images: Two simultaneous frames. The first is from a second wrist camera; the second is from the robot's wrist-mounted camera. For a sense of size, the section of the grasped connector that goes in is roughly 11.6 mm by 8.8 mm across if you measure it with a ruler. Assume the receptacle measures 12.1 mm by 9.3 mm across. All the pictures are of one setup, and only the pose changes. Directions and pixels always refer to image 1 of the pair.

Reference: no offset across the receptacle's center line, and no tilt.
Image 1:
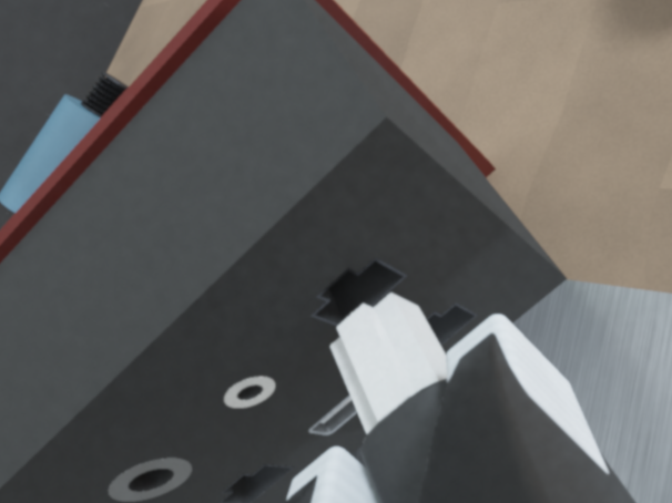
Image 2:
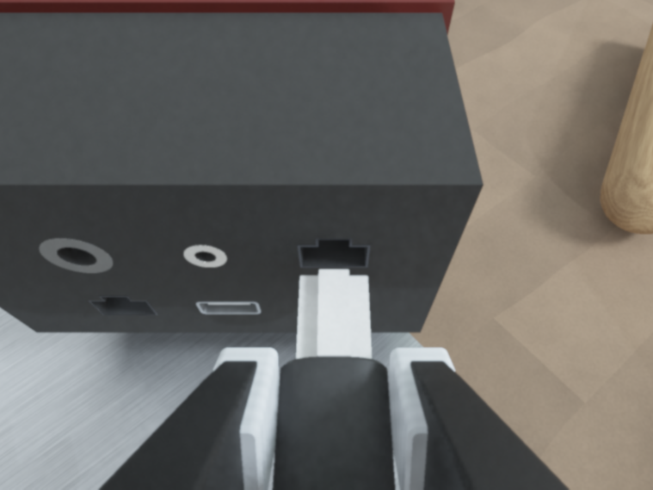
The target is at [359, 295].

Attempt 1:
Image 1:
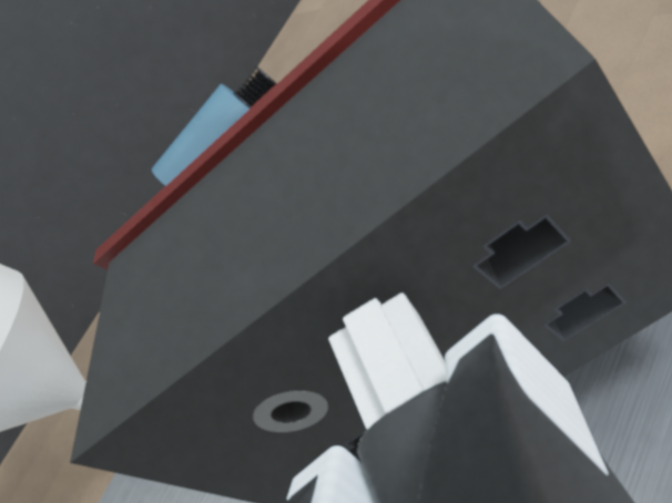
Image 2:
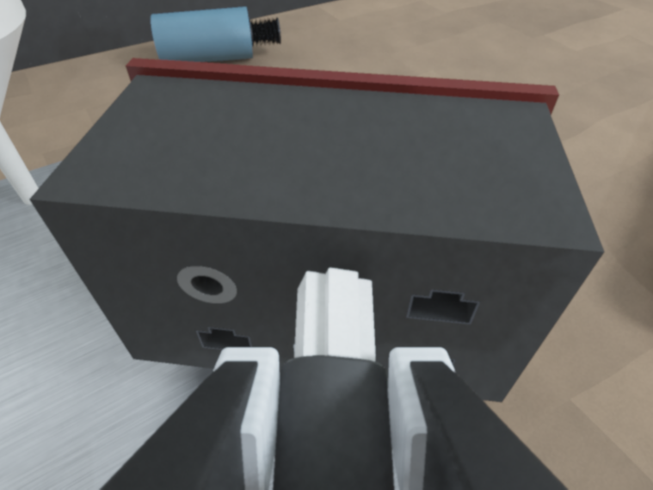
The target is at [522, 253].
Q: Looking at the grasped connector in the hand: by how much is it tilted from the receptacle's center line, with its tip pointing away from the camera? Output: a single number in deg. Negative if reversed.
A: -6
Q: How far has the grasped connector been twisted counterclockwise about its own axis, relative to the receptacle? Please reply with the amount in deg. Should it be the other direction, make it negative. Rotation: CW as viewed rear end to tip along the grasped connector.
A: -17
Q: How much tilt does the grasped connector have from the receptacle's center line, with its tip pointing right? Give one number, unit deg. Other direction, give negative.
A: -10
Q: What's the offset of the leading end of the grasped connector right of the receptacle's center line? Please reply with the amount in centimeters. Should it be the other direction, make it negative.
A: -2.3
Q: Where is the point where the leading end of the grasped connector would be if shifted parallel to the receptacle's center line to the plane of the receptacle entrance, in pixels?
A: [369, 303]

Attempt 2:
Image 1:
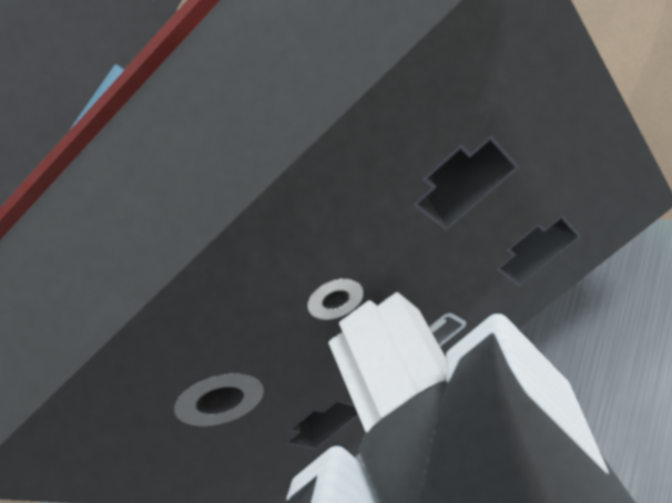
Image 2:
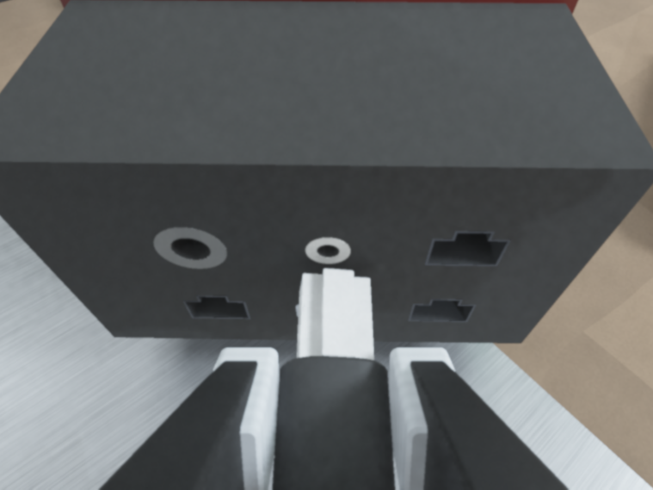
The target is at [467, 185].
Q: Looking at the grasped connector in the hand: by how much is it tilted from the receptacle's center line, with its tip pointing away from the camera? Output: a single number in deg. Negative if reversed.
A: -3
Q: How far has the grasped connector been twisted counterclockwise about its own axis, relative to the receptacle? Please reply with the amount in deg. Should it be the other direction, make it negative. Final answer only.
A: -8
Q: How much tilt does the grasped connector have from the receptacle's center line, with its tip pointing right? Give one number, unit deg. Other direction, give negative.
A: -2
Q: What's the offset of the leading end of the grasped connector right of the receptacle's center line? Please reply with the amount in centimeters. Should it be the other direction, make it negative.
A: -2.0
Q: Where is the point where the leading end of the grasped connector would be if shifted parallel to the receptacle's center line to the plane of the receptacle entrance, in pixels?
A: [366, 307]
